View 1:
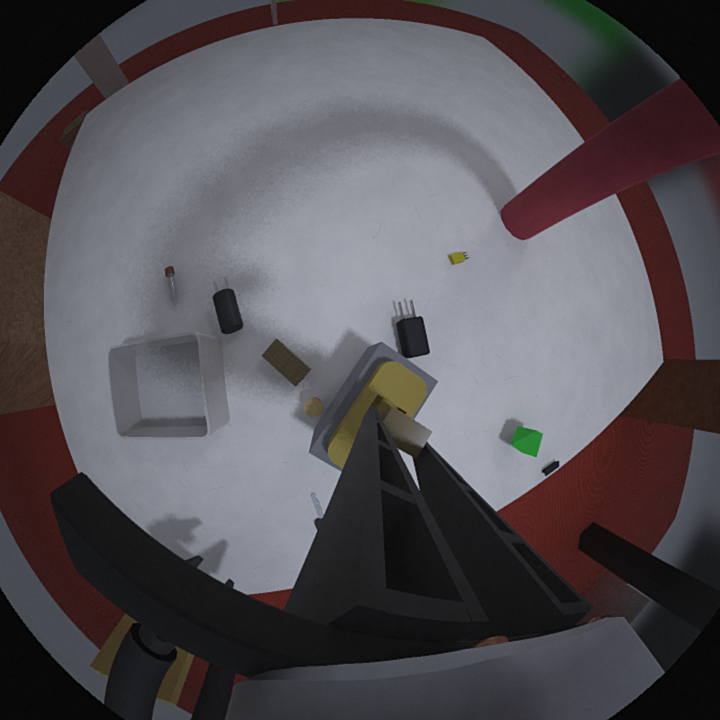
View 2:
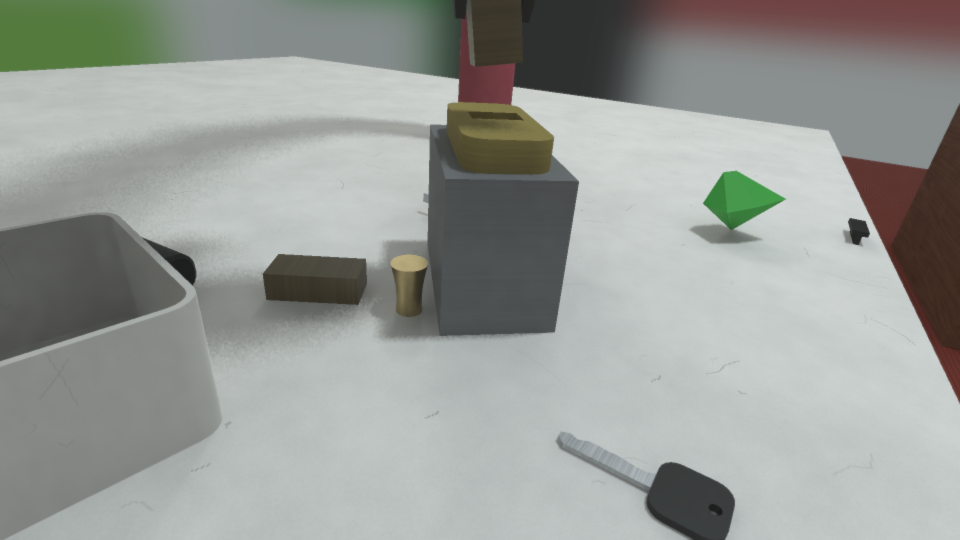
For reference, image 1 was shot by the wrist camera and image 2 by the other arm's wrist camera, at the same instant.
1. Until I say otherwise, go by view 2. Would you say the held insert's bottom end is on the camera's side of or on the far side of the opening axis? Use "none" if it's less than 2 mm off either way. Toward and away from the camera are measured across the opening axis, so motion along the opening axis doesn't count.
none

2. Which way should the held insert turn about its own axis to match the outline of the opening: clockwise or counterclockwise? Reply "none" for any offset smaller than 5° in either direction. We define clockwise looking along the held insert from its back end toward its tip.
none

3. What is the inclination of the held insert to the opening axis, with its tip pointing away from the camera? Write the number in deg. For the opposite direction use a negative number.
1
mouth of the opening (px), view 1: (385,413)
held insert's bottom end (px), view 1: (391,419)
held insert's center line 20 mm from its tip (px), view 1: (396,425)
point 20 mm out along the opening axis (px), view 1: (392,420)
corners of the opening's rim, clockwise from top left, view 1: (378,393), (406,412), (393,433), (364,415)
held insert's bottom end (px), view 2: (495,63)
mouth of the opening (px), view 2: (495,115)
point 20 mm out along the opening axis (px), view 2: (498,71)
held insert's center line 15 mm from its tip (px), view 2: (494,27)
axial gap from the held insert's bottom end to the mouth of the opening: 24 mm
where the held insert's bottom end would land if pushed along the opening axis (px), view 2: (491,115)
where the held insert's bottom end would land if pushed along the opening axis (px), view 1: (384,412)
